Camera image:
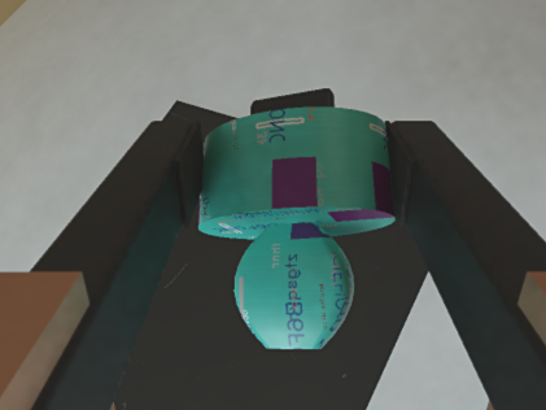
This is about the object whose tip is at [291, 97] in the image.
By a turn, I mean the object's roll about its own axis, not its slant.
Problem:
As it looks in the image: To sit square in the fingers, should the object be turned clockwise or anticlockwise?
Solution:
Clockwise
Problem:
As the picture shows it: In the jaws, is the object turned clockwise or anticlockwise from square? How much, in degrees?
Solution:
19 degrees anticlockwise
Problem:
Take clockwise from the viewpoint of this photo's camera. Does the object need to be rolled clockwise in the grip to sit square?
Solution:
Yes
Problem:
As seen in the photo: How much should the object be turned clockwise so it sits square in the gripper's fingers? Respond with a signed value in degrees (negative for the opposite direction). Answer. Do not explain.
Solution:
19
